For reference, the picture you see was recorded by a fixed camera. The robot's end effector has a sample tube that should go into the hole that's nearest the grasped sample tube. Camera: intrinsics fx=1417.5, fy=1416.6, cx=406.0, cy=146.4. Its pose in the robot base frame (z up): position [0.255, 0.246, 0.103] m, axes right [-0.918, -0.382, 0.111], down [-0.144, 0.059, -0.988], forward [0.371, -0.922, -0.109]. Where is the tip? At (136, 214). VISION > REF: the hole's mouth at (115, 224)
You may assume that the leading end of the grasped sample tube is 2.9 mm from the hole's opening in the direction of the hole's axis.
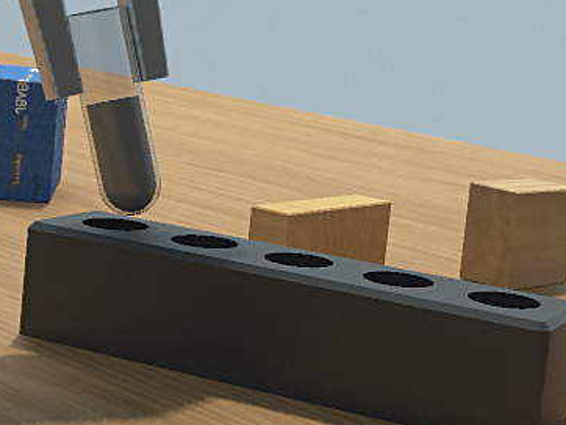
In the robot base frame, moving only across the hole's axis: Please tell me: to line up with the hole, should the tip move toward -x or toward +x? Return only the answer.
+x
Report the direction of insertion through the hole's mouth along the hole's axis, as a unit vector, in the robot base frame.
[0.00, 0.00, -1.00]
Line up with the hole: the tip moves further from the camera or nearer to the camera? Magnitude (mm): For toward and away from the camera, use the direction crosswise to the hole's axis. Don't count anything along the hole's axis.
Can't tell exactly from this view: probably between 6 mm nearer and 5 mm further. A closer look or another angle would help.
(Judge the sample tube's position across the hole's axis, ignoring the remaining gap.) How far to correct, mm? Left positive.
5 mm
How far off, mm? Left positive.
-5 mm
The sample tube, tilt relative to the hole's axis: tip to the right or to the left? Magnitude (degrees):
Right, 17°
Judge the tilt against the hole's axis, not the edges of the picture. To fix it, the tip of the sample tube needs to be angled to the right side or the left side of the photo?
It needs to be angled to the left side.
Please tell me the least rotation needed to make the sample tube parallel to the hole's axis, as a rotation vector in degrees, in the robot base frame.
[6, -16, 0]
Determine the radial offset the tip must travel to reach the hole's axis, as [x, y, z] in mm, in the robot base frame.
[3.4, 4.6, 0.0]
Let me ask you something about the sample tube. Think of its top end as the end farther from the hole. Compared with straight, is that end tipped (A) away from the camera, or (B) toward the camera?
A
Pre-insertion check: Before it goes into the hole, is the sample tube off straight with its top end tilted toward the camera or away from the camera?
Its top end is tilted 4° away from the camera.
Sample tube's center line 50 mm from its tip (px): (99, 35)
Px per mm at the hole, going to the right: 3.7
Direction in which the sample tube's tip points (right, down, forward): [0.19, 0.98, 0.09]
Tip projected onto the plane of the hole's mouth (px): (135, 224)
